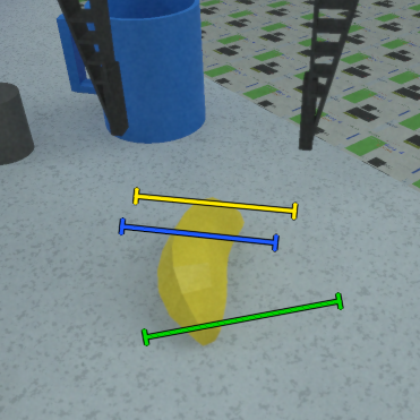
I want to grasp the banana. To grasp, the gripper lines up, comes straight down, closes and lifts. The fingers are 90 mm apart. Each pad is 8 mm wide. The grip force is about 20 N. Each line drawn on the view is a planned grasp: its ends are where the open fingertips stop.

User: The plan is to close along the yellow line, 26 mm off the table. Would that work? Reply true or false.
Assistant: false
